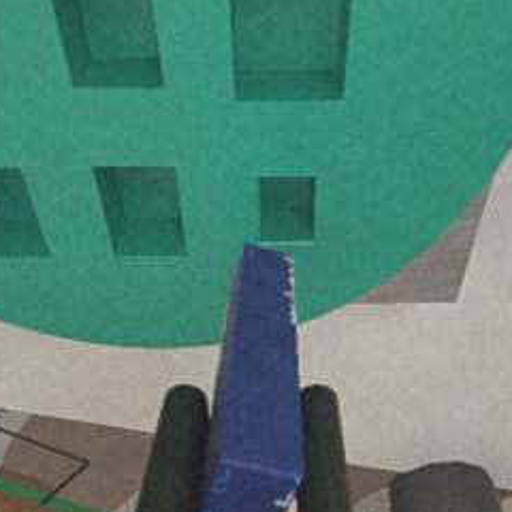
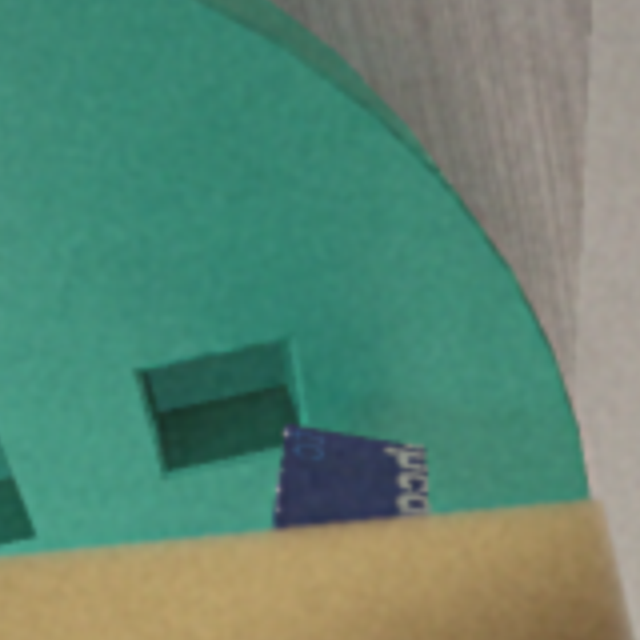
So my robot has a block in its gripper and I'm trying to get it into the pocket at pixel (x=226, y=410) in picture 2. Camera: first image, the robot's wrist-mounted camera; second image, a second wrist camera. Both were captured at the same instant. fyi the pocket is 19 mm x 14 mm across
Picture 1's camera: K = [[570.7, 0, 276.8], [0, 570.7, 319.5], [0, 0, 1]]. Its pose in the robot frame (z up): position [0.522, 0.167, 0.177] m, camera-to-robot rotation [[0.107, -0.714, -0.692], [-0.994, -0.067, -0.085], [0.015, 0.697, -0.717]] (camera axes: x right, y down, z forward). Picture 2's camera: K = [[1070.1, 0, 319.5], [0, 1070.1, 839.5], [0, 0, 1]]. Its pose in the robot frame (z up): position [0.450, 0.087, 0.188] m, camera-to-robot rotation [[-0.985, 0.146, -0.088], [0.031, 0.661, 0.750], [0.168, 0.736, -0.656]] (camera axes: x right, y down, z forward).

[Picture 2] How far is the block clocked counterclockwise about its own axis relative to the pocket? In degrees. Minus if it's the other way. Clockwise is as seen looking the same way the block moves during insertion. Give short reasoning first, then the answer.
Across its leading end, its midline runs from x=283, y=467 to x=410, y=488
Matched to the pocket, that would run from x=283, y=484 to x=411, y=471
So it's rolled about 17° clockwise
Final answer: -17
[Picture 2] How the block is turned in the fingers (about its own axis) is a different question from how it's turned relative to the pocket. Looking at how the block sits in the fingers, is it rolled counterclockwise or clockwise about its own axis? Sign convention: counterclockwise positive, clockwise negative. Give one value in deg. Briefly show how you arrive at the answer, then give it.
Across its leading end, its midline runs from x=283, y=467 to x=410, y=488
Square in the fingers, that would run from x=283, y=484 to x=411, y=471
So it's rolled about 17° clockwise
Final answer: -17
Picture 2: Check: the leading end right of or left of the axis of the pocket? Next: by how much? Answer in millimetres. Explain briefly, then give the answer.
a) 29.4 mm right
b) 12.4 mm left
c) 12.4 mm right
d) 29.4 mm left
Leading end at x=347, y=477, pocket at x=226, y=410
Gap along the axis ≈ 9.6 mm
Pushed straight in, it lands at x=334, y=441
Its miss has a component of 94.5 px right
Scale that way ≈ 7.6 px/mm
Offset = 94.5 / 7.6 = 12.4 mm
Final answer: c
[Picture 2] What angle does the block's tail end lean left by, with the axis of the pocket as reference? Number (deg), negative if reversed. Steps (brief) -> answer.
Leading end at x=347, y=477
10 mm back along its center line: x=345, y=523
If it were straight, that would be at x=362, y=519
The difference has a component of 16.9 px left
At about 8.2 px/mm, that's 16.9 / 8.2 = 2.1 mm
Its tail end leans asin(2.1 / 10) = 12° that way, so its leading end points right
Final answer: 12
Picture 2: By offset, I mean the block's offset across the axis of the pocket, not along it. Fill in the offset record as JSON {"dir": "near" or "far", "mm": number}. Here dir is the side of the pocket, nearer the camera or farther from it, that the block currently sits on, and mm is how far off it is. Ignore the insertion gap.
{"dir": "far", "mm": 8.8}
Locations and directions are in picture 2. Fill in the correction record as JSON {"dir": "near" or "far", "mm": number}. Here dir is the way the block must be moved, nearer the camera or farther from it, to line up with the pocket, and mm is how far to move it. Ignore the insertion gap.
{"dir": "near", "mm": 8.8}
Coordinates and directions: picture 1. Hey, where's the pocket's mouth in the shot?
x=287, y=213
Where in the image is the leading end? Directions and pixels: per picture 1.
x=259, y=277
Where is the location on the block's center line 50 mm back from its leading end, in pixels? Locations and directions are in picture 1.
x=251, y=405
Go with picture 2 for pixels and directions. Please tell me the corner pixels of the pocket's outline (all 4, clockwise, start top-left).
x=140, y=373, x=289, y=341, x=306, y=444, x=167, y=475
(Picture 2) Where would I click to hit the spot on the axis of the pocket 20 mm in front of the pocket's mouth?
x=245, y=491
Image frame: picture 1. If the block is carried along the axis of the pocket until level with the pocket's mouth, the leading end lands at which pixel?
x=259, y=254
